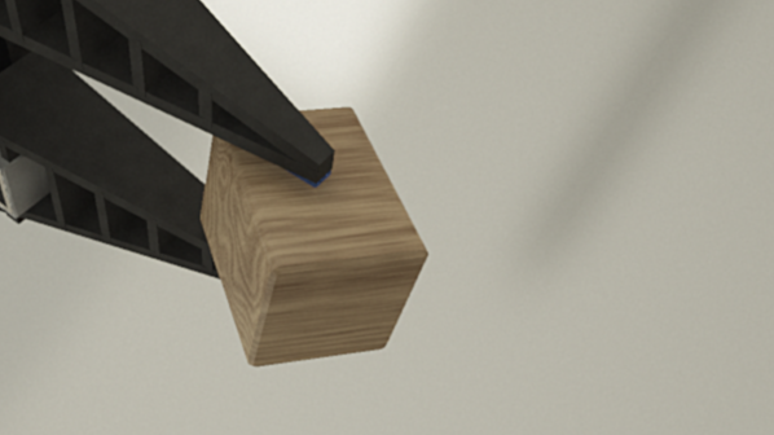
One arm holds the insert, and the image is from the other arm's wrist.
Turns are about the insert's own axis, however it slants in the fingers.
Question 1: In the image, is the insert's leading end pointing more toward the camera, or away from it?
toward

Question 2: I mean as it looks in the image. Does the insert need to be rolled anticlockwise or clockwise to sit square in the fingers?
anticlockwise
